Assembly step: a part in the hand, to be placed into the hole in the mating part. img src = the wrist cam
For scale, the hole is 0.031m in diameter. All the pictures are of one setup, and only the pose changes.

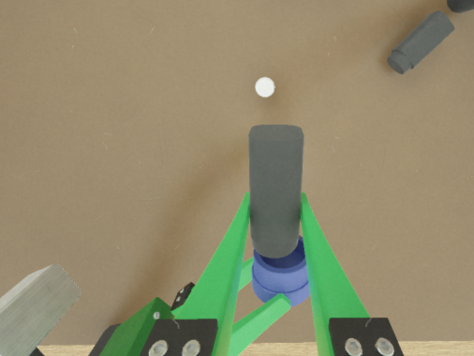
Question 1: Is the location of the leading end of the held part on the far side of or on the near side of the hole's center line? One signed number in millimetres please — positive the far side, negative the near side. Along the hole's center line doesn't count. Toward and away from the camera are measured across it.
1.9

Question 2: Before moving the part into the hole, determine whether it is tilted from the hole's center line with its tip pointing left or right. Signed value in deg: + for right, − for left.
-1

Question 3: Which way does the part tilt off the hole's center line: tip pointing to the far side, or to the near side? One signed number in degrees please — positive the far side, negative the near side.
2

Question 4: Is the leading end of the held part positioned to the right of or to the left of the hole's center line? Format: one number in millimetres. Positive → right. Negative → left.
-5.3

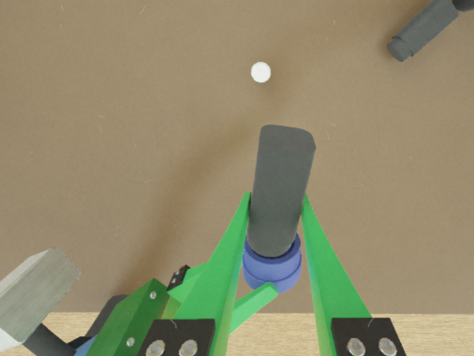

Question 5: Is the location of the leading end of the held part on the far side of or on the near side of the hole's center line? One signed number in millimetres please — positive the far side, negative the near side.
-1.5

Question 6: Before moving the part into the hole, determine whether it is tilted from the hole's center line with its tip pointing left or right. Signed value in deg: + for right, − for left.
-7

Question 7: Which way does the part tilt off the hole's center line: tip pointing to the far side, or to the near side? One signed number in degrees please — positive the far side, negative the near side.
3

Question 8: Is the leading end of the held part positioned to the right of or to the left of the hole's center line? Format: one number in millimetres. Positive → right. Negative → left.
-2.1

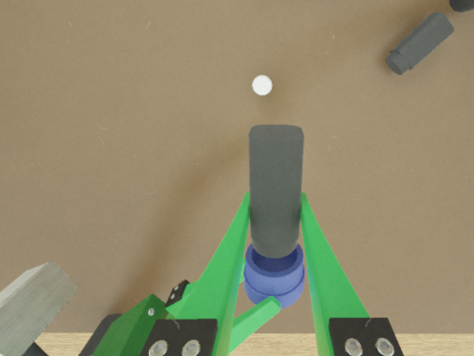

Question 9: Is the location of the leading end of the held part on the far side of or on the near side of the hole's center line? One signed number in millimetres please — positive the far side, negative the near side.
0.0

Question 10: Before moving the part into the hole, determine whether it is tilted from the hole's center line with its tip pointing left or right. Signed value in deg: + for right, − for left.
0

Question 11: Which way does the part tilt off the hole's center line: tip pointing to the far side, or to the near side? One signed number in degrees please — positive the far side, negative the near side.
0

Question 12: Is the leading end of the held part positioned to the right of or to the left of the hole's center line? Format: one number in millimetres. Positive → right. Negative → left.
0.0

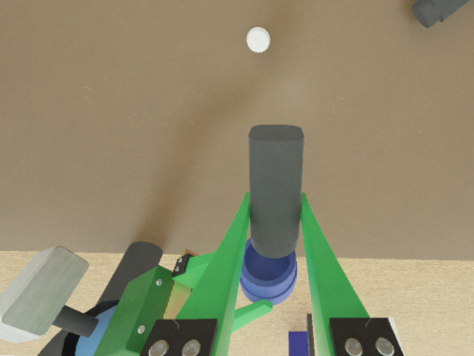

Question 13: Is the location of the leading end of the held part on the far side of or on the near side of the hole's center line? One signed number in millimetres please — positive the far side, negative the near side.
3.5

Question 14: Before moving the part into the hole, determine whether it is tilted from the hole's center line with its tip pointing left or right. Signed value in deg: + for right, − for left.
-1

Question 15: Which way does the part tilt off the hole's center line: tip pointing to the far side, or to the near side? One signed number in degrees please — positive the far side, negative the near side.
-18

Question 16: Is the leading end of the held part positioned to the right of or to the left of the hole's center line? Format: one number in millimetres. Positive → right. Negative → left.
4.9

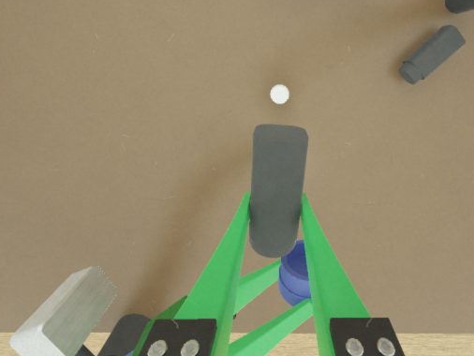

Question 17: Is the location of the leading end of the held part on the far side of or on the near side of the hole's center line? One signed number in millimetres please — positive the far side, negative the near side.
-10.7

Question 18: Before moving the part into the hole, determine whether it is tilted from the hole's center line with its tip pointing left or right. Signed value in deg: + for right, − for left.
-3

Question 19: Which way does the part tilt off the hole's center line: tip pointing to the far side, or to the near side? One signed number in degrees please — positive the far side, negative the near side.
0

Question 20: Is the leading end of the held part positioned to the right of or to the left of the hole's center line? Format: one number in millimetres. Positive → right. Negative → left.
-24.7

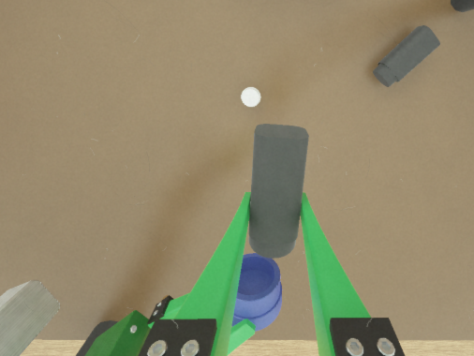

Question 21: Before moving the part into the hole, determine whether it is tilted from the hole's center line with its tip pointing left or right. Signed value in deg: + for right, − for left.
-4

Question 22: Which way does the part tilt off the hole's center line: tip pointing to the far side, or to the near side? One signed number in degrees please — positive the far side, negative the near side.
-2

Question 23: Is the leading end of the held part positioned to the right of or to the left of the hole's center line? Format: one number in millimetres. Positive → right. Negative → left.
13.6

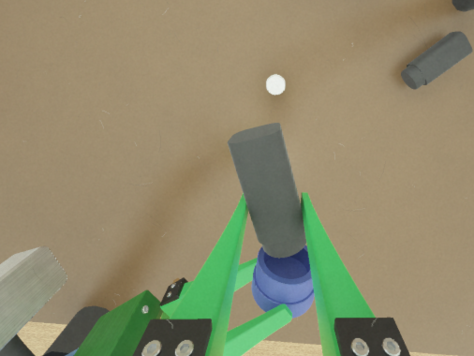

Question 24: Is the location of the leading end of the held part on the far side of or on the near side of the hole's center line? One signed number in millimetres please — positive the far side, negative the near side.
5.1

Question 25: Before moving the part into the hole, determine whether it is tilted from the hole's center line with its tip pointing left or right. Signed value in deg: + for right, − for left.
21

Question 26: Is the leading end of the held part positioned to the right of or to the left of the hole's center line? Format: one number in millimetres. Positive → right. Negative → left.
-3.1

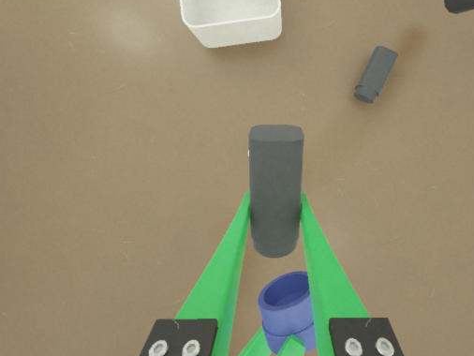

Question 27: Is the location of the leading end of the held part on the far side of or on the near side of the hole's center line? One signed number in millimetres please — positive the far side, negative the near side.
6.3

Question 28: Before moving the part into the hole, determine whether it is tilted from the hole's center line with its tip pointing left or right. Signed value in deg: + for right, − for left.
-15

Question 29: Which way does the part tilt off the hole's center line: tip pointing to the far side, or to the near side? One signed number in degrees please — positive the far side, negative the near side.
24

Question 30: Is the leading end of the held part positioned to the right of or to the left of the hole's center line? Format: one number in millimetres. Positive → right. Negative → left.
1.4
